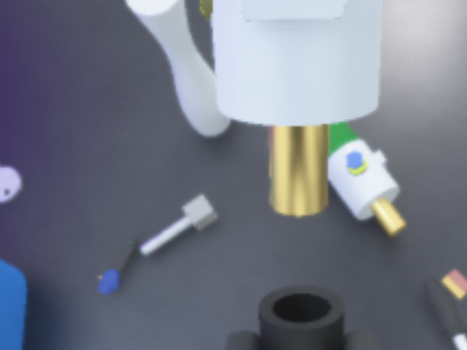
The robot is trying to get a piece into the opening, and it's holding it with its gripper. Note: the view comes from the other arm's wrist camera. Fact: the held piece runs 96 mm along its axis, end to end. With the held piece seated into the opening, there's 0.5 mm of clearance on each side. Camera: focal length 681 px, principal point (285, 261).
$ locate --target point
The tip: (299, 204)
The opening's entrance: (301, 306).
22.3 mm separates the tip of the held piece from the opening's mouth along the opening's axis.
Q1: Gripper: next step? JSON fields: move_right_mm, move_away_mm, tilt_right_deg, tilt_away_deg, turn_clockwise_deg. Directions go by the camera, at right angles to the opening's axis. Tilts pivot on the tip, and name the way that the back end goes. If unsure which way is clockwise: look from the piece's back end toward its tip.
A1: {"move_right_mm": 0.0, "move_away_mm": -0.1, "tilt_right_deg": 0, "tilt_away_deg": 0, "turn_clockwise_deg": 0}
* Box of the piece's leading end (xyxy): [272, 194, 326, 215]
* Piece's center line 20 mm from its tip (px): (297, 99)
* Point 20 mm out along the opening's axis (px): (299, 216)
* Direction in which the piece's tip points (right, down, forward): [0.02, 0.89, 0.46]
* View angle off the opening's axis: 59°
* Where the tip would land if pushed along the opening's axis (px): (301, 306)
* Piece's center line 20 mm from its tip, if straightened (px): (297, 99)
